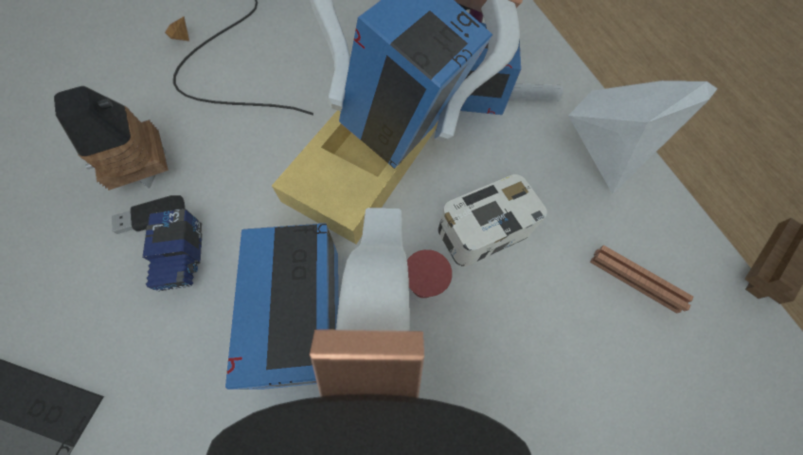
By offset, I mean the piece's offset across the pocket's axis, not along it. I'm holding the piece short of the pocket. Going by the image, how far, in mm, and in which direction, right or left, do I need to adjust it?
14.2 mm, left
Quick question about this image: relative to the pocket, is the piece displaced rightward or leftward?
It's displaced rightward.
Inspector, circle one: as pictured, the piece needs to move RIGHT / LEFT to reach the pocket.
Left
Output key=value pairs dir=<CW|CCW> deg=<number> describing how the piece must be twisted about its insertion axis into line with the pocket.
dir=CCW deg=7
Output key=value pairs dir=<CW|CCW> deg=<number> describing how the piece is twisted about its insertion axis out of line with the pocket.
dir=CW deg=7
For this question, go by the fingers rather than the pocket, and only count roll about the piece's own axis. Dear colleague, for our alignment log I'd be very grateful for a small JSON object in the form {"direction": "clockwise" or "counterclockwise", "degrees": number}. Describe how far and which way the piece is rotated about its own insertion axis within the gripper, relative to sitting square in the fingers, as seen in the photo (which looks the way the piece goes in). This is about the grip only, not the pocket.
{"direction": "clockwise", "degrees": 29}
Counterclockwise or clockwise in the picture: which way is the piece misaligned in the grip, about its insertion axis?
clockwise
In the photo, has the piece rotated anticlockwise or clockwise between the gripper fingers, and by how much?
It has rotated 29° clockwise between the fingers.
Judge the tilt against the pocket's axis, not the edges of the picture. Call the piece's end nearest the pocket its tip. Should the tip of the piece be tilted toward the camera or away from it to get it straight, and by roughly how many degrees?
Toward the camera, 9°
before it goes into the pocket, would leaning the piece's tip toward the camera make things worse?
no
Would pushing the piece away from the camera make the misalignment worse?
No
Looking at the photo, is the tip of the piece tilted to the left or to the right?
To the left.
